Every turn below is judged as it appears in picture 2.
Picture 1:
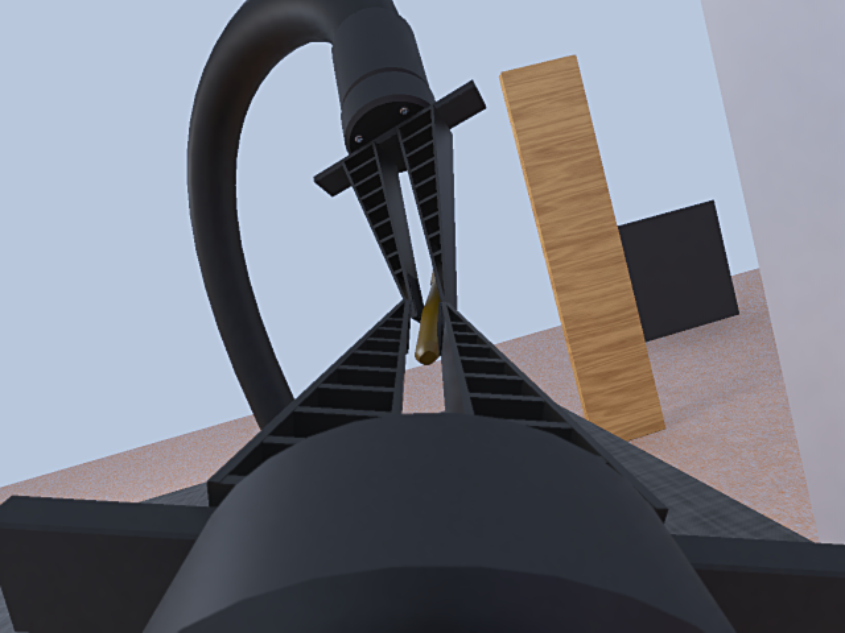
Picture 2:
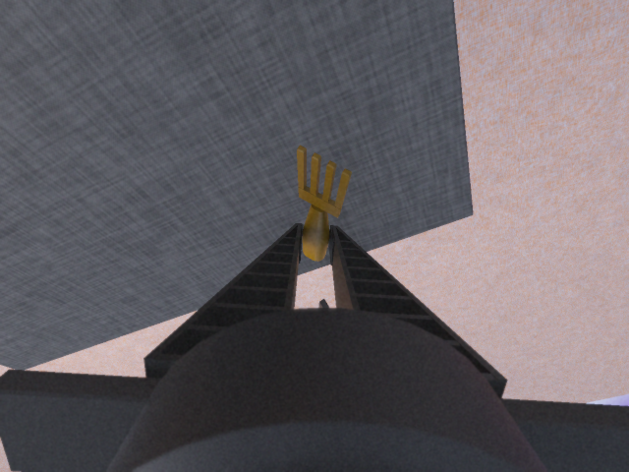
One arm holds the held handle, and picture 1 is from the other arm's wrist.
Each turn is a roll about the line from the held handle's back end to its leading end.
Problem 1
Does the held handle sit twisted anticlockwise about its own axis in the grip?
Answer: no
